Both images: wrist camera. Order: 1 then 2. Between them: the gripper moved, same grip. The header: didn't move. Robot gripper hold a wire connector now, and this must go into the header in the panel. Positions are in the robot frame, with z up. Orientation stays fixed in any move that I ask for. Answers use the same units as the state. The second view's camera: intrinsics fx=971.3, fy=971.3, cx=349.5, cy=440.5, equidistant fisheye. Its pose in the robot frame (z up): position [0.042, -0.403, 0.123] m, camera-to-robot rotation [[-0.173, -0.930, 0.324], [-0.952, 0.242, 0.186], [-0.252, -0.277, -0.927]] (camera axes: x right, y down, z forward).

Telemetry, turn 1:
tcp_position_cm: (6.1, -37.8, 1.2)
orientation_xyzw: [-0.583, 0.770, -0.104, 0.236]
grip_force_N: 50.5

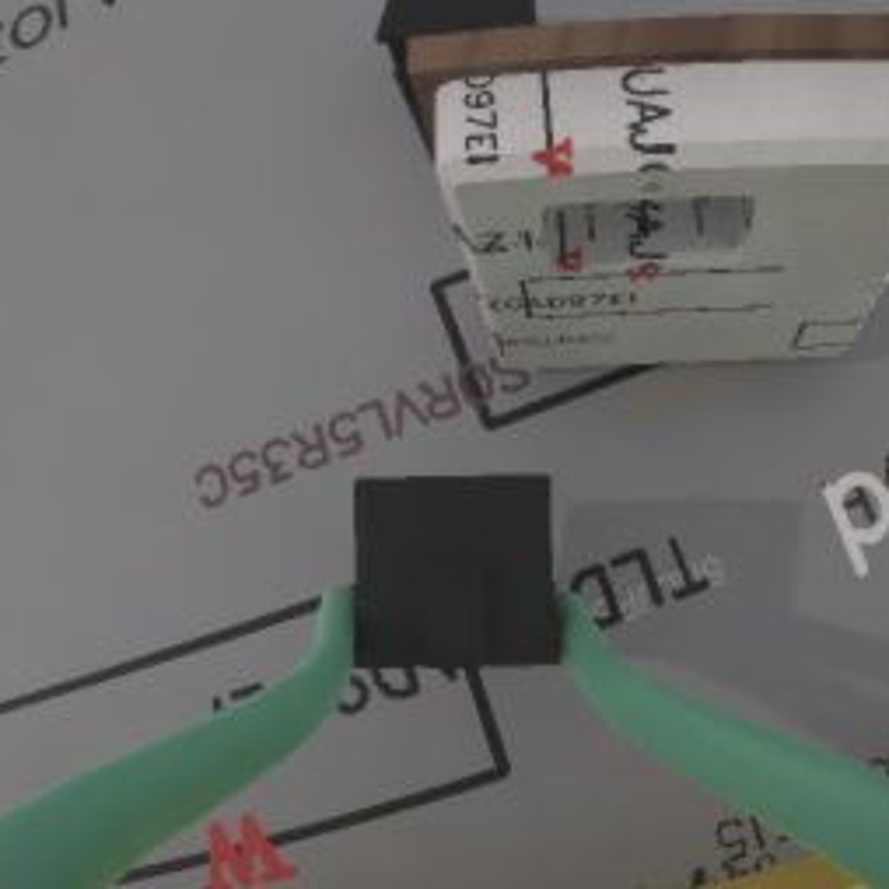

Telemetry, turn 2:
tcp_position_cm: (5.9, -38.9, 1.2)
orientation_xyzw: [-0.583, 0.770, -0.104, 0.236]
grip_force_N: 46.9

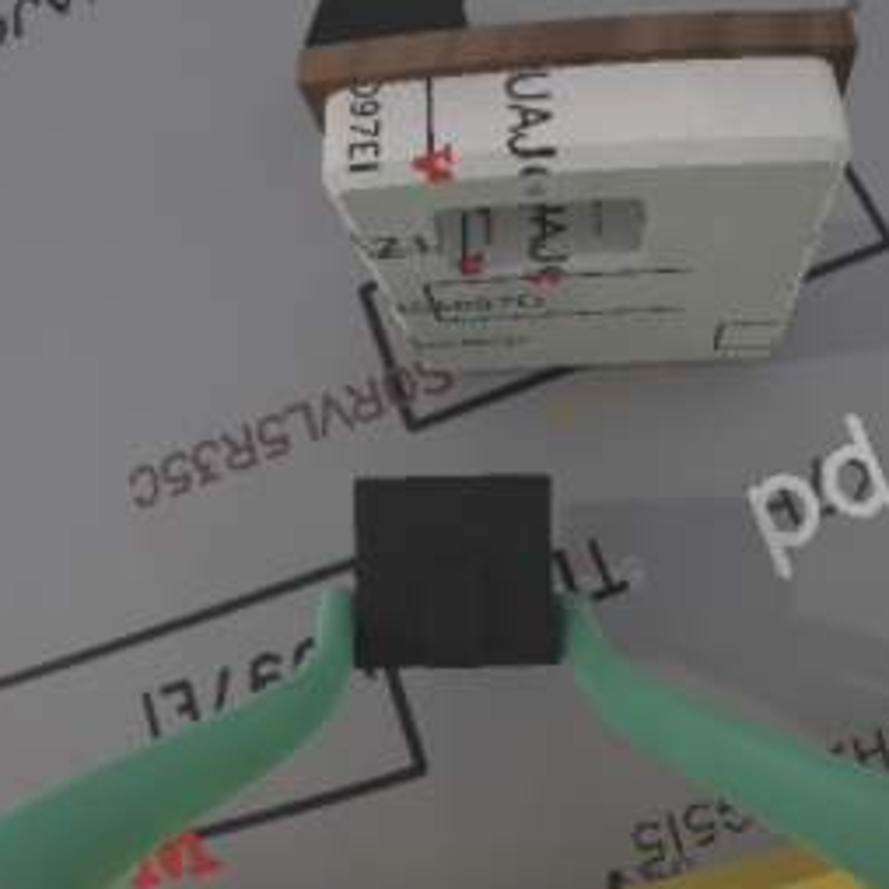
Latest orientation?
[-0.583, 0.770, -0.104, 0.236]
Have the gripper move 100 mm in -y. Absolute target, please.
(5.9, -48.9, 1.2)
